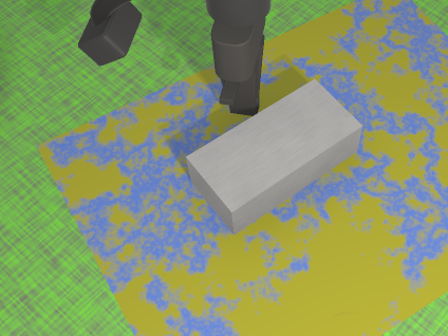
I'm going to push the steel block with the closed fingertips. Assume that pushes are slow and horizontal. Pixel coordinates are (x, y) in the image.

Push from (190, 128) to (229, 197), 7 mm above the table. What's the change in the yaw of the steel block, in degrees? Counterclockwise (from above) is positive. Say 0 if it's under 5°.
33
